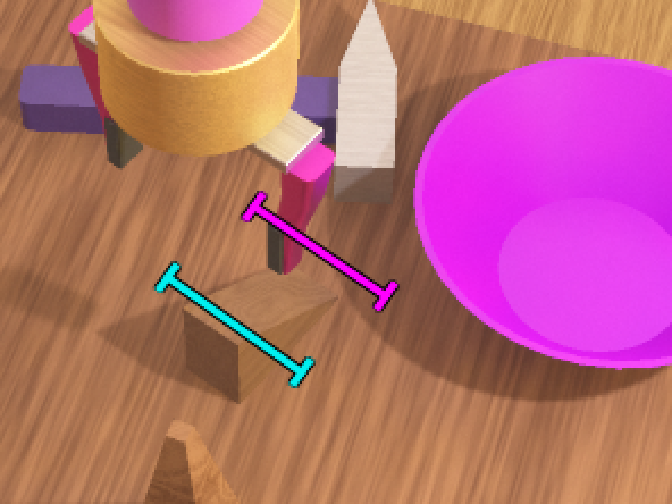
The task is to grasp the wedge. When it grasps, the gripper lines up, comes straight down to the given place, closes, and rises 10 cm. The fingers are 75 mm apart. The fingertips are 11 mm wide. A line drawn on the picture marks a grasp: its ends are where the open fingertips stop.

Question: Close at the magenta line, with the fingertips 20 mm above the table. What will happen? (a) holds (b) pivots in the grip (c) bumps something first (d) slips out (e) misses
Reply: e
